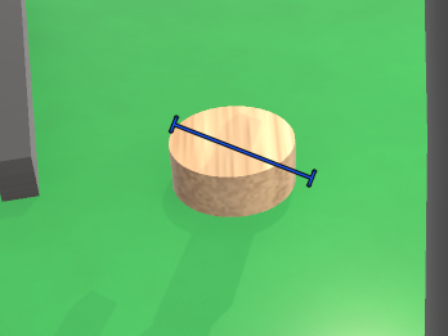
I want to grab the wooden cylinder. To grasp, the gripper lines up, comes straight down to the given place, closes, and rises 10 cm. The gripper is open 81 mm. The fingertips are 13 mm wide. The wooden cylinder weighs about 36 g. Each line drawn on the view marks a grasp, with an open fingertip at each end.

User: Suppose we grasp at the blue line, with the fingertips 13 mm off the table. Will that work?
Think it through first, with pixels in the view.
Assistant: Open fingertips: [173, 124] and [311, 178]
Way in: clear.
The fingers overlap it by 9 mm from their tips.
Width at the pads: 57 mm
Once gripped, the pads press on it head-on.
Weight: about 36 g
Center of mass: [232, 159], 6 mm horizontally from the middle of where it's gripped
The pads can hold that.
Answer: Yes.
